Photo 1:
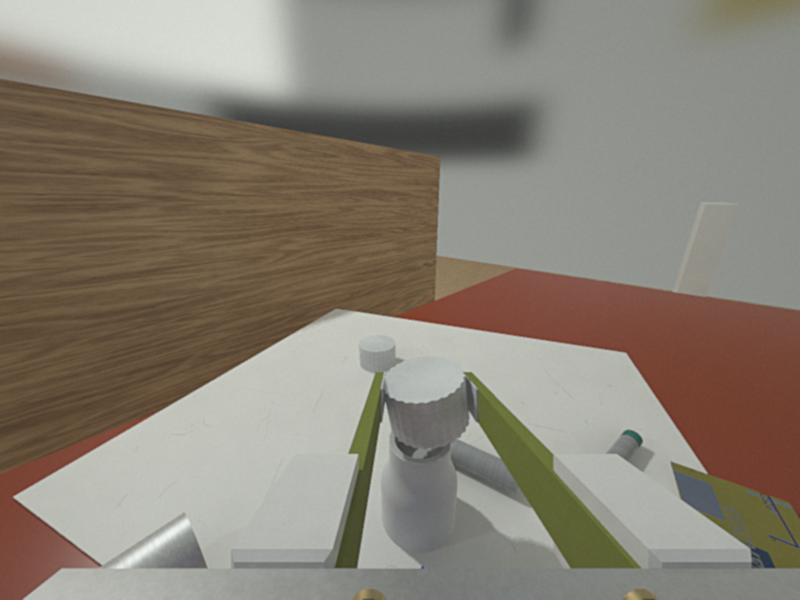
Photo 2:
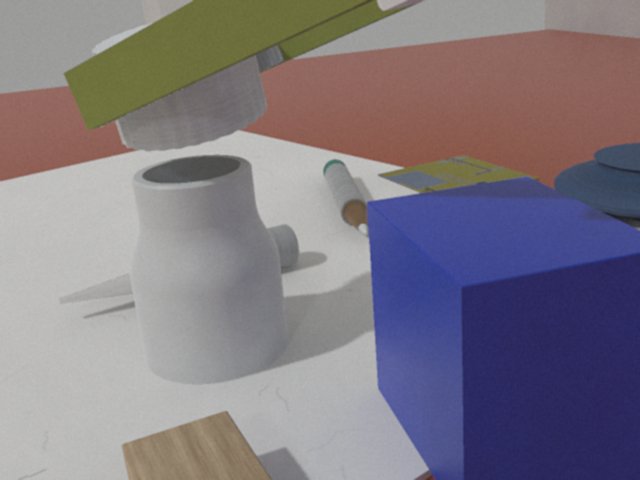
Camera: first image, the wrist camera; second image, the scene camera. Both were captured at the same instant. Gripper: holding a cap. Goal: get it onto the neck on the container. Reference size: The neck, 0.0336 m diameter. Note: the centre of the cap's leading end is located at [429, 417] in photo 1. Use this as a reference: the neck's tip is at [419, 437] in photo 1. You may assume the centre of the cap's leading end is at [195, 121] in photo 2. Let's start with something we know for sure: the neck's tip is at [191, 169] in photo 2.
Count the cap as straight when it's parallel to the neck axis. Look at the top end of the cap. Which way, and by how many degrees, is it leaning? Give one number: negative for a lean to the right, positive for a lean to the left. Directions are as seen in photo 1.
+10°

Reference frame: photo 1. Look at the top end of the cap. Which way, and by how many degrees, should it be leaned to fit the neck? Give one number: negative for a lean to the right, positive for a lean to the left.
-10°

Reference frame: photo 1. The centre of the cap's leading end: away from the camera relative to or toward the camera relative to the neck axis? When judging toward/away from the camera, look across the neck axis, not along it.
Away

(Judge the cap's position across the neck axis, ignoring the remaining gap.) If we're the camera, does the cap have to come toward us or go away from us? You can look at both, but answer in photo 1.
toward us

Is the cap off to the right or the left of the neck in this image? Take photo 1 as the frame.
The right

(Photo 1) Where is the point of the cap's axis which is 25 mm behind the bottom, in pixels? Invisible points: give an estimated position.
[422, 376]

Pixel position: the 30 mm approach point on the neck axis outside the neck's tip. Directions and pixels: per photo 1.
[421, 390]

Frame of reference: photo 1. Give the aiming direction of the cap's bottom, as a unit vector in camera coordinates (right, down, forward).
[0.17, 0.94, 0.29]

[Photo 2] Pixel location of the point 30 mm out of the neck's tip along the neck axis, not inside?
[175, 60]

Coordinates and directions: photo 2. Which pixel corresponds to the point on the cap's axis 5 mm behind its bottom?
[190, 104]

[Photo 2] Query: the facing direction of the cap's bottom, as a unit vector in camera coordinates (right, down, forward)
[0.19, 0.86, 0.47]

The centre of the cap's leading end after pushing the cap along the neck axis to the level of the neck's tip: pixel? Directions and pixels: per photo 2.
[201, 164]

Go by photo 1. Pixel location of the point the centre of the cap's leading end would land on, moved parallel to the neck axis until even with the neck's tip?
[428, 436]

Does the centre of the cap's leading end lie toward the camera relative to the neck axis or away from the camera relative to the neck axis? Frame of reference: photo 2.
Away

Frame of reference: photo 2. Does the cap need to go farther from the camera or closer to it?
Closer to the camera, by 4 mm.

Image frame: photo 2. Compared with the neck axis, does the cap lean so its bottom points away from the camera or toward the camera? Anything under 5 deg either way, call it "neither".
Away

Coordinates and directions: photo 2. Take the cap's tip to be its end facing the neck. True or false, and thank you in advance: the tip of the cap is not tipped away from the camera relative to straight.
False
